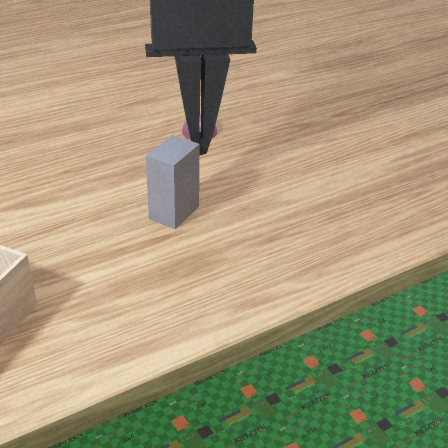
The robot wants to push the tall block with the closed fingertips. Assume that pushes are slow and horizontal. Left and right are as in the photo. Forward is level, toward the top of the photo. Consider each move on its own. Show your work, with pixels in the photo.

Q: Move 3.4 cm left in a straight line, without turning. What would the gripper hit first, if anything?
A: Path of the gripper's tip: [200, 151] to [166, 150]
Height above the table: 4.6 cm to 4.6 cm
Nothing is in the way.
Answer: Nothing

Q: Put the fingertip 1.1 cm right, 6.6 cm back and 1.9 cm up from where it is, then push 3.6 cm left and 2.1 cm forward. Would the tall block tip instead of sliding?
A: Center of mass: [173, 182]
Path: [209, 171] to [172, 159]
The push is 6.5 cm up, and the edge of the base is 1.6 cm past the center of mass.
Tipping takes table friction over about 0.2, and most tables have more.
Answer: Yes

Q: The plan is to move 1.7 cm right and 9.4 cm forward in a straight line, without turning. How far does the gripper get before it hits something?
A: Path of the gripper's tip: [200, 151] to [217, 108]
Height above the table: 4.6 cm to 4.6 cm
Nothing is in the way.
Answer: All the way
